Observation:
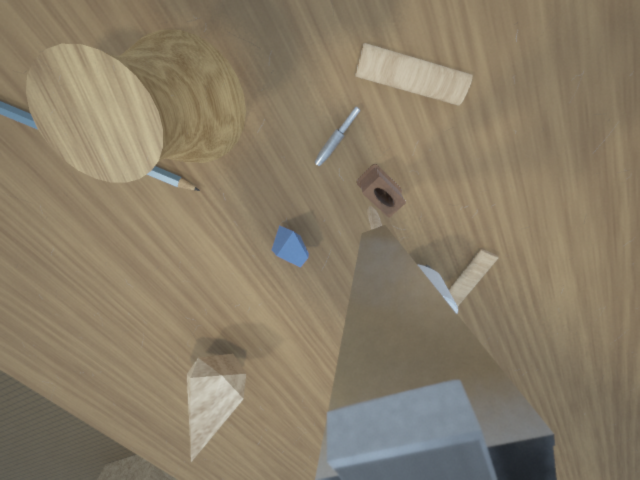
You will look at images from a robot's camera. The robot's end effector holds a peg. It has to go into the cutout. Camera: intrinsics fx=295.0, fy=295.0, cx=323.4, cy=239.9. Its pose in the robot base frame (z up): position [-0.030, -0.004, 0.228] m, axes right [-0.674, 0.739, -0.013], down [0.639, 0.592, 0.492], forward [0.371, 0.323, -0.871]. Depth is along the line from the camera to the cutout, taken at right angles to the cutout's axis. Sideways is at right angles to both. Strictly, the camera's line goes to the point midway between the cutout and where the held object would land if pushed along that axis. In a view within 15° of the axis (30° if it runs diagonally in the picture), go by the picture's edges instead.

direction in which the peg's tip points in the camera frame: [0.02, -0.49, 0.87]
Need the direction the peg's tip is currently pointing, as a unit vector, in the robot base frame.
[0.00, 0.01, -1.00]
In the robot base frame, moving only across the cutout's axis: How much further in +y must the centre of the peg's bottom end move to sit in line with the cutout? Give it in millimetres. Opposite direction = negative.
0.2
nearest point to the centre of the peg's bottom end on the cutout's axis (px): (388, 205)
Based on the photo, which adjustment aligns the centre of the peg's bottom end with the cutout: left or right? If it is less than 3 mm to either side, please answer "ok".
right
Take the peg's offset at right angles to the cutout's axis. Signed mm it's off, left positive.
10.5 mm
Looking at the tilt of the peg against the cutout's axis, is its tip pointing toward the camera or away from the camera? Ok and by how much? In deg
0 degrees
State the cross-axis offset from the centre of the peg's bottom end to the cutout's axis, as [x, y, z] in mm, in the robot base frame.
[-11.3, 0.2, 0.0]
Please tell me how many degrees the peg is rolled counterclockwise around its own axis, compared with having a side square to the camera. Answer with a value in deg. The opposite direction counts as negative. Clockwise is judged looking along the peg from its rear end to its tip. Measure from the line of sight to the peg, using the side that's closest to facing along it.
4
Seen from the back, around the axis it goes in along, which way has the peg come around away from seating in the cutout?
Clockwise
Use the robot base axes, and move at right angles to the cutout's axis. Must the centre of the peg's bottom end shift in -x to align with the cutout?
yes
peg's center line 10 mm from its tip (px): (376, 225)
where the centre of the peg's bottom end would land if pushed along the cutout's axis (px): (371, 209)
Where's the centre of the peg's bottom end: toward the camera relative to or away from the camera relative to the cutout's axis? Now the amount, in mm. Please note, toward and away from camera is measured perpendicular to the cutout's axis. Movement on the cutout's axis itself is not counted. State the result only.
away, 4.4 mm
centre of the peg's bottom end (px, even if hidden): (374, 217)
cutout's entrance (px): (384, 197)
